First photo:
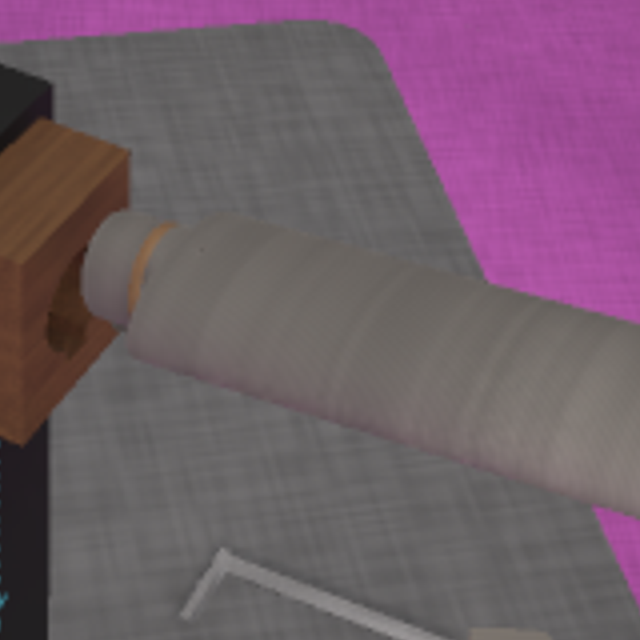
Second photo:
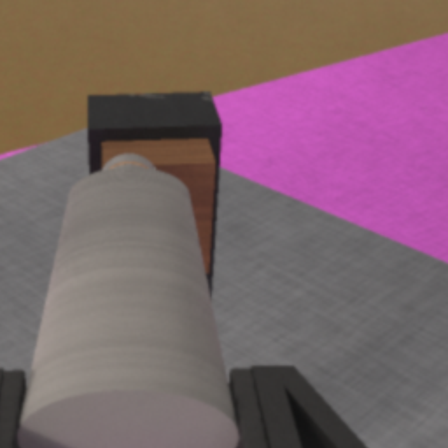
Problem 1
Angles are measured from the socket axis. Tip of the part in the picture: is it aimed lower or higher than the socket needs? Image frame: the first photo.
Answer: lower

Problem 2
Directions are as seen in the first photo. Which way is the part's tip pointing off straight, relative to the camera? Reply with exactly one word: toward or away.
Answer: away

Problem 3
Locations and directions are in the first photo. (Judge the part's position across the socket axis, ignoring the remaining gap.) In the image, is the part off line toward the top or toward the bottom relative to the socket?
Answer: Toward the top

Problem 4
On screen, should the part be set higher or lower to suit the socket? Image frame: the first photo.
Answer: lower

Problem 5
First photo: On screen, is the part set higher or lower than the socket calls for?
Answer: higher

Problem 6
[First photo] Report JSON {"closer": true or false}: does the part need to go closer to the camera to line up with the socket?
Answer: {"closer": false}
